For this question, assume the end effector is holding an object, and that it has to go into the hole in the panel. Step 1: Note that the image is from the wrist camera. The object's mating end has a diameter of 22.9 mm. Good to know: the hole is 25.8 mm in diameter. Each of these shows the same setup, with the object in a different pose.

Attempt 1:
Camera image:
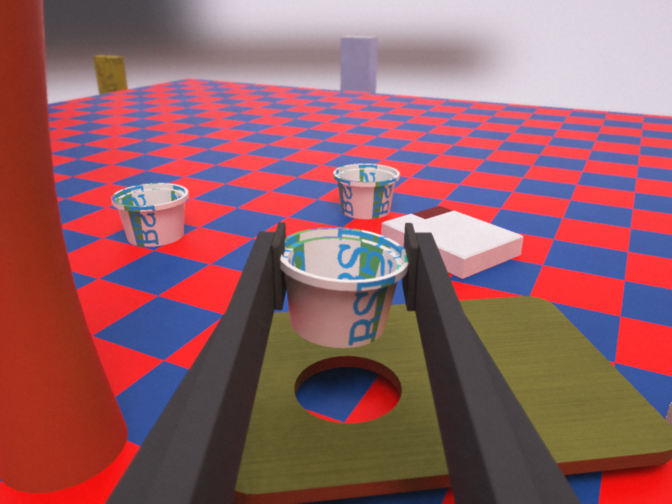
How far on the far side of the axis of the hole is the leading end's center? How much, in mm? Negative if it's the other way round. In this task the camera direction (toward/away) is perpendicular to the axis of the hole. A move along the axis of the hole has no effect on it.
7.1
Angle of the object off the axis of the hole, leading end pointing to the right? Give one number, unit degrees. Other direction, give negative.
-4
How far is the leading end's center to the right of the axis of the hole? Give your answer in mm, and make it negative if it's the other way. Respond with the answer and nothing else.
-2.6
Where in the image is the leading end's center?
(337, 321)
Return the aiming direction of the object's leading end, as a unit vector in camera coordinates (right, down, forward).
[-0.06, 0.91, 0.41]

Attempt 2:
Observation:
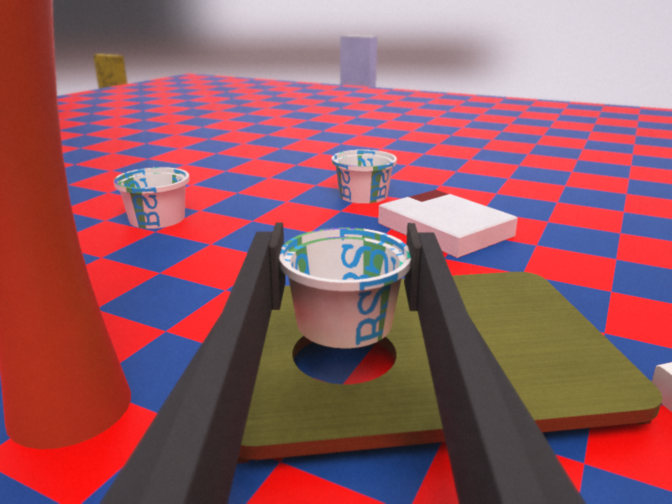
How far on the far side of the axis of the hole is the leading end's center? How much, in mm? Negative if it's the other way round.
0.0
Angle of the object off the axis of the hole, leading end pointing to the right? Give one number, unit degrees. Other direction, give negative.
0
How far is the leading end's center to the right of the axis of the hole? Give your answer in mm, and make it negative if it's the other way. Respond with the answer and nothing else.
0.0
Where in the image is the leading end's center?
(344, 321)
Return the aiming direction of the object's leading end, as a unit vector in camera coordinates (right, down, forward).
[0.00, 0.91, 0.41]

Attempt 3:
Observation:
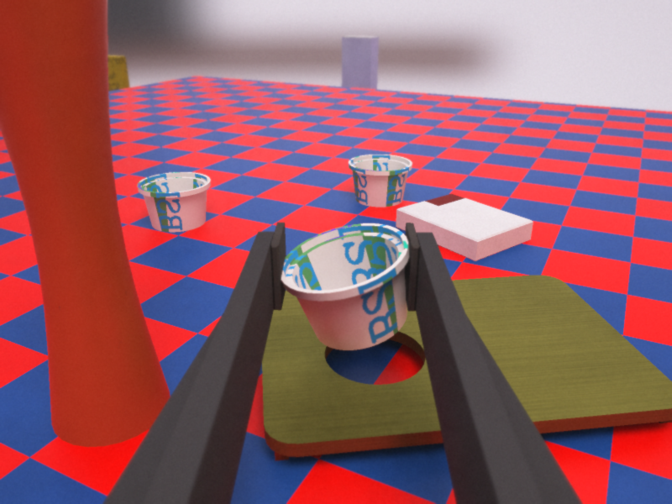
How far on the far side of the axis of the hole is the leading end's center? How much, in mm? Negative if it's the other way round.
-3.5
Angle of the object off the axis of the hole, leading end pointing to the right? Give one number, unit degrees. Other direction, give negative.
14
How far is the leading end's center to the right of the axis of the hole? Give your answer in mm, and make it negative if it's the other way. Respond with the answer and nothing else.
-3.7
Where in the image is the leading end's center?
(360, 319)
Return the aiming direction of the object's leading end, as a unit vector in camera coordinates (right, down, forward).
[0.24, 0.85, 0.46]

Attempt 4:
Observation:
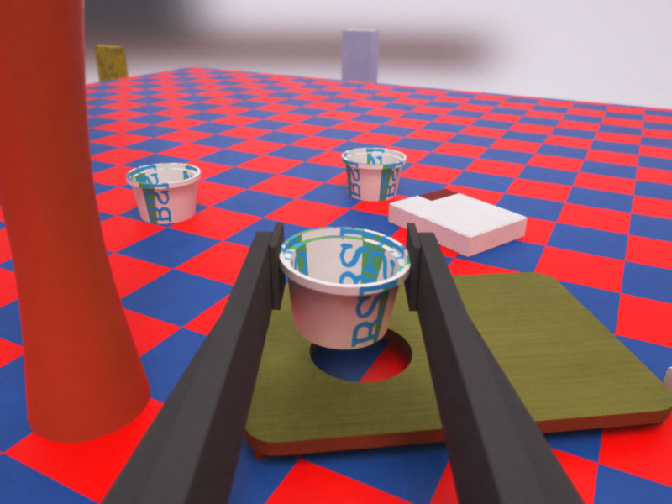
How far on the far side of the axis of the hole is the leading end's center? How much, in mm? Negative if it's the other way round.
-1.4
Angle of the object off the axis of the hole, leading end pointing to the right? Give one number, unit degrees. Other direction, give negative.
-2
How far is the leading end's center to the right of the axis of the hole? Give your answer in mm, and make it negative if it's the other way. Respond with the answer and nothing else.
-5.2
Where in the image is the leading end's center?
(340, 321)
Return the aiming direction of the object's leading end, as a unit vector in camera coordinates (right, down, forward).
[-0.05, 0.89, 0.45]

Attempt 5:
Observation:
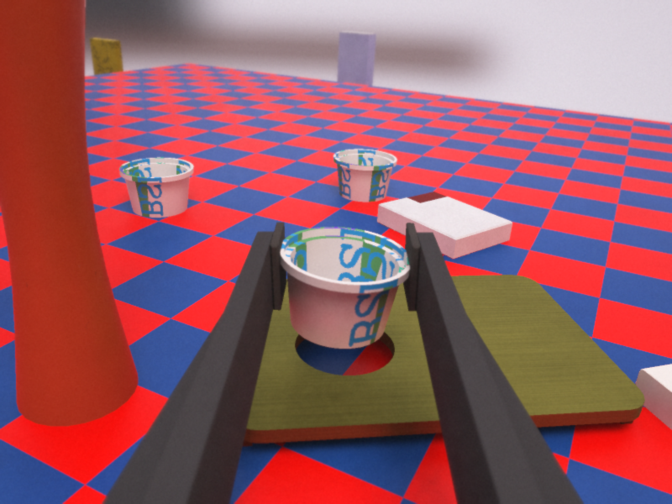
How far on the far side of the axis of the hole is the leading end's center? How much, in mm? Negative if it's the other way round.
-5.7
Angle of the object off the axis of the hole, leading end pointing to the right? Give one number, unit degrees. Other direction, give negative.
-3
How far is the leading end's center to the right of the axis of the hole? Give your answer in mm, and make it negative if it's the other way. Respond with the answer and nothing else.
-2.1
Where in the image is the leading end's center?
(337, 321)
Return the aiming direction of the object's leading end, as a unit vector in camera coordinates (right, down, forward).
[-0.10, 0.90, 0.42]

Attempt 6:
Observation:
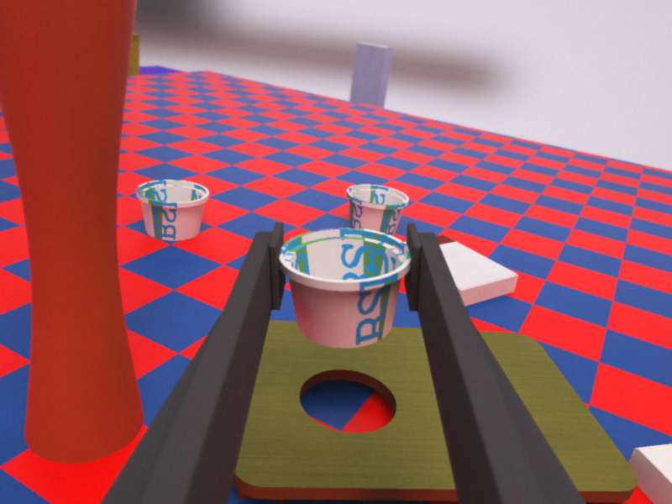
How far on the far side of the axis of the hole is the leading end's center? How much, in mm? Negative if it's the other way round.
-3.1
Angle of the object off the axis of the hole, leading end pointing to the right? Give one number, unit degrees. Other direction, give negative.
7
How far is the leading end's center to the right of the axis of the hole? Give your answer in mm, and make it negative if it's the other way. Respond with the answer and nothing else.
-3.9
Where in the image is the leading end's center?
(344, 321)
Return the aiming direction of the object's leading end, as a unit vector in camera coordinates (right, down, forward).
[0.00, 0.91, 0.41]

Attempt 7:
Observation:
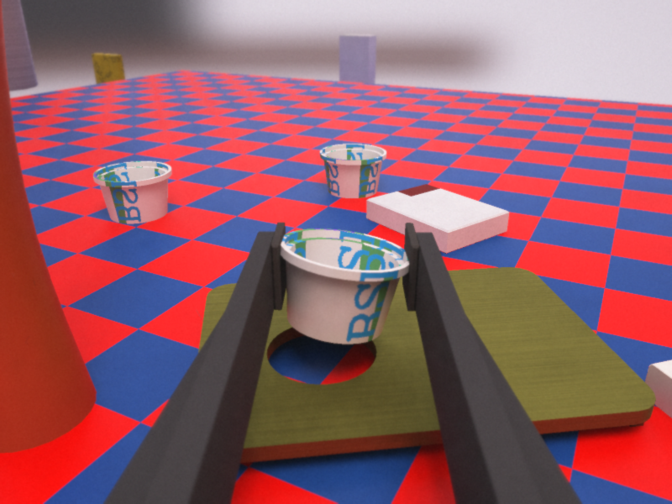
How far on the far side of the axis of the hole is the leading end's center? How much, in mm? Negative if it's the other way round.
4.2
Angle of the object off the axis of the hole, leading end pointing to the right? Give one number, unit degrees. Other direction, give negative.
-8
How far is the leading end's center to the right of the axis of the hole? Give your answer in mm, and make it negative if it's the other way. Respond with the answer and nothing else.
3.2
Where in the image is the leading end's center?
(334, 321)
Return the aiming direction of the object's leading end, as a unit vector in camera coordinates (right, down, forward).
[-0.14, 0.94, 0.30]

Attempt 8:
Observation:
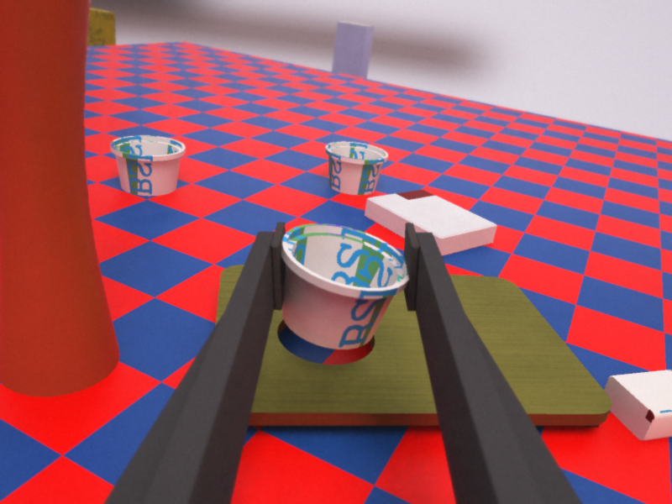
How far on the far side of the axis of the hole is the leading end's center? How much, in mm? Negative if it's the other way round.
-8.3
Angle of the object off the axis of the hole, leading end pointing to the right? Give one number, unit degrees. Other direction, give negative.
-7
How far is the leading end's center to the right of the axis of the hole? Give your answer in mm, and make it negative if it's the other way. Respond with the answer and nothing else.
0.0
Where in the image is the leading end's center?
(328, 319)
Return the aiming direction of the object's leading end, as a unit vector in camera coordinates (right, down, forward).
[-0.24, 0.86, 0.44]
